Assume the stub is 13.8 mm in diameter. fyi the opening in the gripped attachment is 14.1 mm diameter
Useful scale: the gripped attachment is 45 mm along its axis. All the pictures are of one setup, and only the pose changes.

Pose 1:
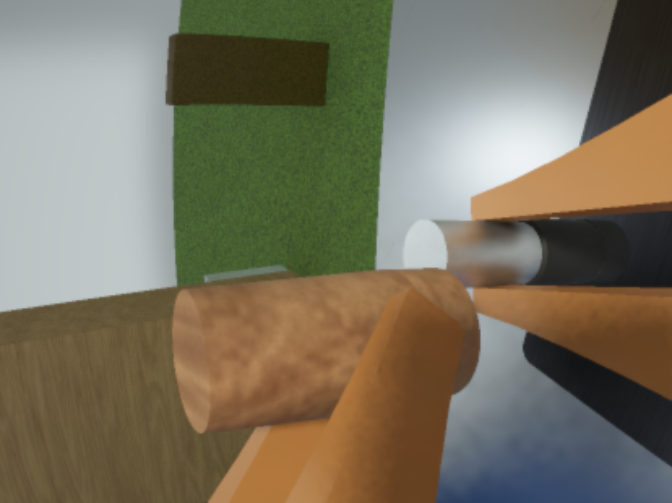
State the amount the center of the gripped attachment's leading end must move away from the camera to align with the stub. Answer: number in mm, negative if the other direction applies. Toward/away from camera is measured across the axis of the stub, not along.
6
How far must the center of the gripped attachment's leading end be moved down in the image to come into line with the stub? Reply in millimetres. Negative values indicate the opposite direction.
-14
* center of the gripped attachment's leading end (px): (437, 332)
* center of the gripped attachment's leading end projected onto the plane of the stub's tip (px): (451, 330)

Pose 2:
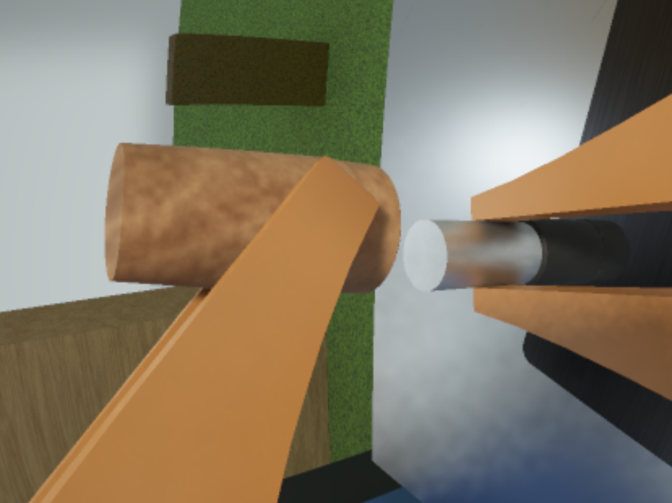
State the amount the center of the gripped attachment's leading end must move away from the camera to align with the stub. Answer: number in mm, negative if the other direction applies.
-2
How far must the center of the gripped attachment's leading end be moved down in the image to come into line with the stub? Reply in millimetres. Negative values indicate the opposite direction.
5
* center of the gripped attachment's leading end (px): (365, 229)
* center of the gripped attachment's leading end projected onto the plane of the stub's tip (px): (419, 229)

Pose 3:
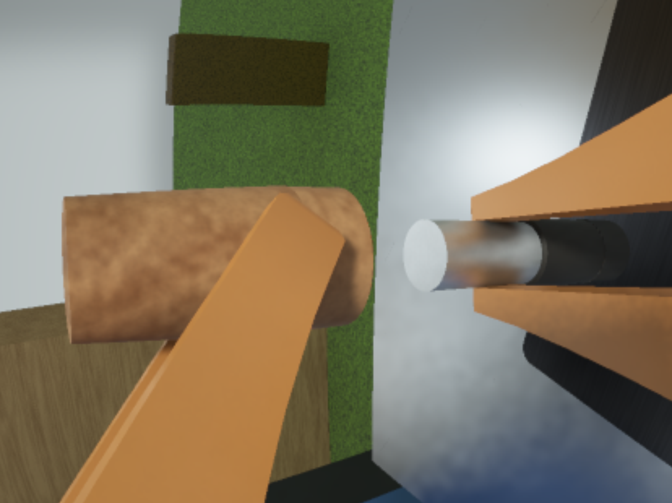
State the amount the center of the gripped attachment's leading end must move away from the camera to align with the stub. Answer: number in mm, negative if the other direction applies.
2
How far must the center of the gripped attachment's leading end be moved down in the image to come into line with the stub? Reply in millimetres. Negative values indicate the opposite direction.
0
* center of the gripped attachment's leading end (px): (338, 256)
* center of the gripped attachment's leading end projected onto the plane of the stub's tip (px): (430, 254)

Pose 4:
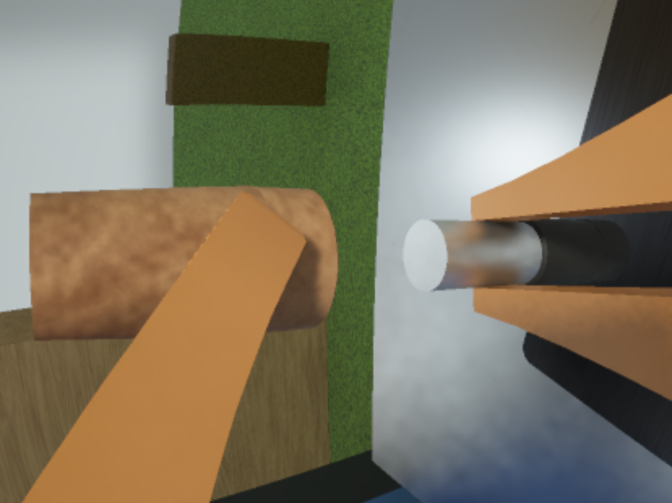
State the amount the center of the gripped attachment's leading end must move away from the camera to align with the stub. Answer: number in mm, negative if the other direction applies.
0
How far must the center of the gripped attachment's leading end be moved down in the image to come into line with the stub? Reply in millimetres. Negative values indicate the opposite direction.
0
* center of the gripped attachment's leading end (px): (305, 258)
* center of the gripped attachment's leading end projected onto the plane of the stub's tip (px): (424, 255)

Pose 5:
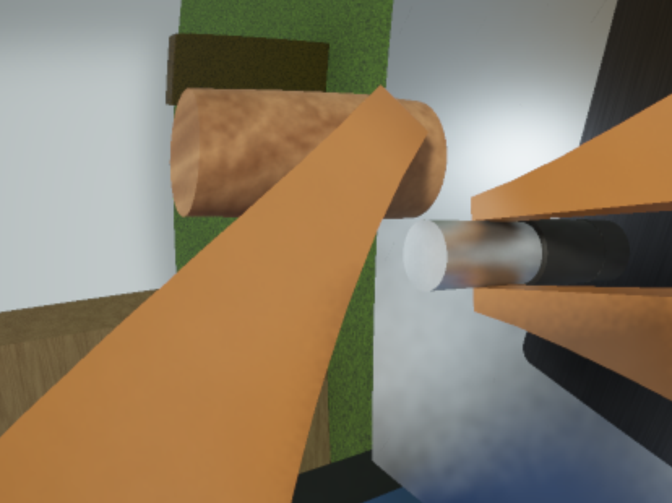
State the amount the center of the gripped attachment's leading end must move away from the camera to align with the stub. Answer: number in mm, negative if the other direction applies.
-5
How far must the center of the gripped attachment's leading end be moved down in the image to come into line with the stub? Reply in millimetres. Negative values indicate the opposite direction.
18
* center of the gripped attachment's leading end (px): (410, 159)
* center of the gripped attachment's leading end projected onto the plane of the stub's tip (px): (413, 159)

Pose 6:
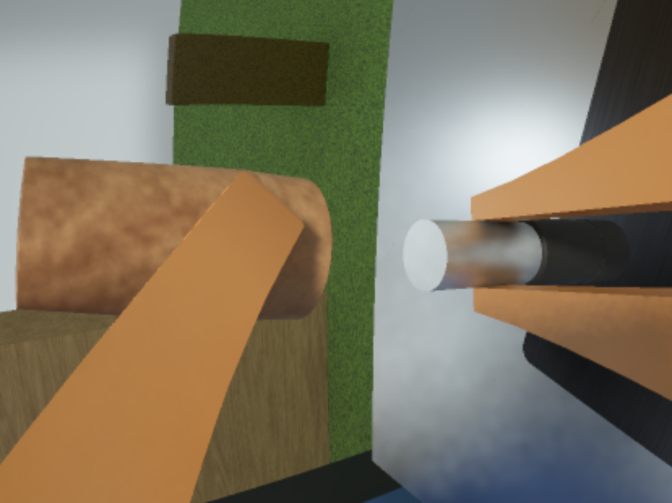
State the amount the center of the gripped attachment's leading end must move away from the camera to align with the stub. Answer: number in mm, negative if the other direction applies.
0
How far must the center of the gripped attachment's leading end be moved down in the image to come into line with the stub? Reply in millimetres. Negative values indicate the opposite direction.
2
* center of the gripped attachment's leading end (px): (296, 248)
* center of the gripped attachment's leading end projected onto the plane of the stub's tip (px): (425, 246)

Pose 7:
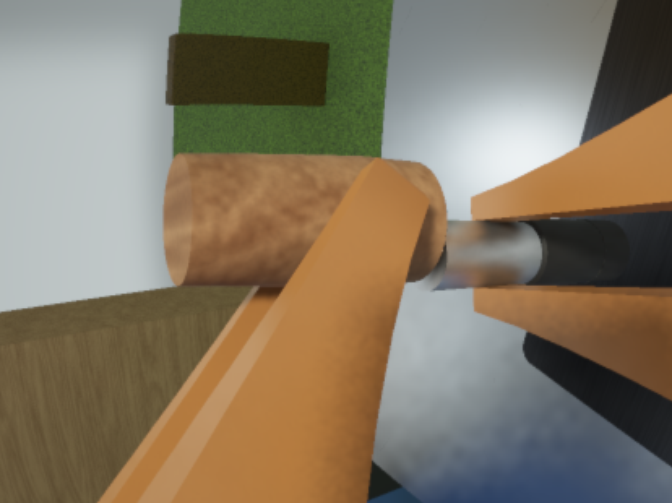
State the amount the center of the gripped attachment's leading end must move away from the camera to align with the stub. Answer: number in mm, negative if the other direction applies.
-2
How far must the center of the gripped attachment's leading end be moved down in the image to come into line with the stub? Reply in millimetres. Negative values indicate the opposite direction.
6
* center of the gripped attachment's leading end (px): (409, 221)
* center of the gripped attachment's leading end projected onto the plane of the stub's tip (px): (418, 222)

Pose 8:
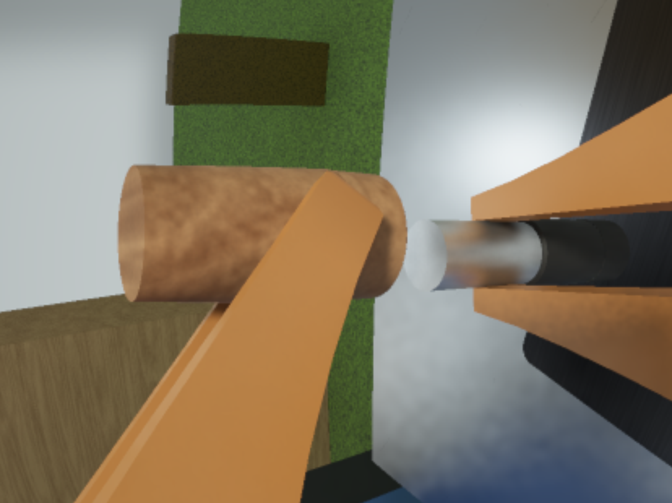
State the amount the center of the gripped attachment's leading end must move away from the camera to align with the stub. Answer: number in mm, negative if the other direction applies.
-4
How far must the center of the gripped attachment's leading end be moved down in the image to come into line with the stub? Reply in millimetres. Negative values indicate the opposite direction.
4
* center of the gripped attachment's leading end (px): (369, 236)
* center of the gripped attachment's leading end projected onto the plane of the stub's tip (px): (410, 236)
